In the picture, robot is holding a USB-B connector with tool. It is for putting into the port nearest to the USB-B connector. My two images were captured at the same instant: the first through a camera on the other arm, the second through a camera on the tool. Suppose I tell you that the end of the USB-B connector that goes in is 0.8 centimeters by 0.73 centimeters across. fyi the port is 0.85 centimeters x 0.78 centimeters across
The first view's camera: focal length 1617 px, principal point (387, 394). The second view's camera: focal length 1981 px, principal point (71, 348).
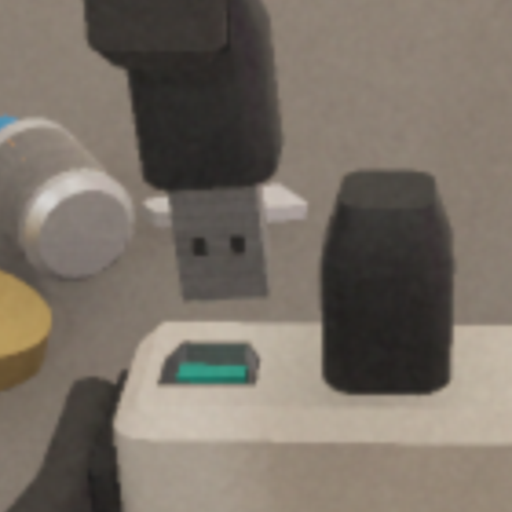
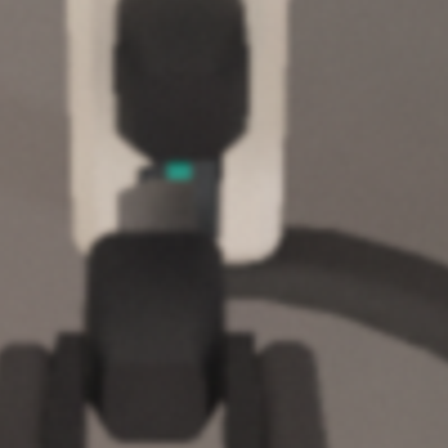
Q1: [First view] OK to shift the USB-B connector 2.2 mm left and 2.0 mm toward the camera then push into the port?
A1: No. Tilt the USB-B connector's tail end 4 degrees right, pivoting on its tip. Then make that move, and push it straight in.
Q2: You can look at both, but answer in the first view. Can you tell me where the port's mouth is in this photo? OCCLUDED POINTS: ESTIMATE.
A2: (211, 363)
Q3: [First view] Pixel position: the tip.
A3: (230, 284)
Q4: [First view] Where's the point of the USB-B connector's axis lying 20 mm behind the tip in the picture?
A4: (204, 80)
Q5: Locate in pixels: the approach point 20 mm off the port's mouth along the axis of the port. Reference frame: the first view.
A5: (199, 167)
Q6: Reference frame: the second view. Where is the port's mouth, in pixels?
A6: (179, 198)
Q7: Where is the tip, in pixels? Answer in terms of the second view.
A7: (156, 215)
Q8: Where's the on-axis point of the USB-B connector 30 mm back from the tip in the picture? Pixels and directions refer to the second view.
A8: (154, 402)
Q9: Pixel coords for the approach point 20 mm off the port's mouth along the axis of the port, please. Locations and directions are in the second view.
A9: (182, 297)
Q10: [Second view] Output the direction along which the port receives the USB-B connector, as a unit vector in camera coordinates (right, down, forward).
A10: [0.03, -0.51, 0.86]
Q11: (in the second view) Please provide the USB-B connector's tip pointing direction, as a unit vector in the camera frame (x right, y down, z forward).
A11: [0.04, -0.57, 0.82]
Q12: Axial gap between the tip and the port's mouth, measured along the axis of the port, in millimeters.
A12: 7.3 mm
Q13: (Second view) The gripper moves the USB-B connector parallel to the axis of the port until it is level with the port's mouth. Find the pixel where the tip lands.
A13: (156, 181)
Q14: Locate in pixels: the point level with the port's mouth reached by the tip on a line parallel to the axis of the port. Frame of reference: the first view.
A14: (233, 352)
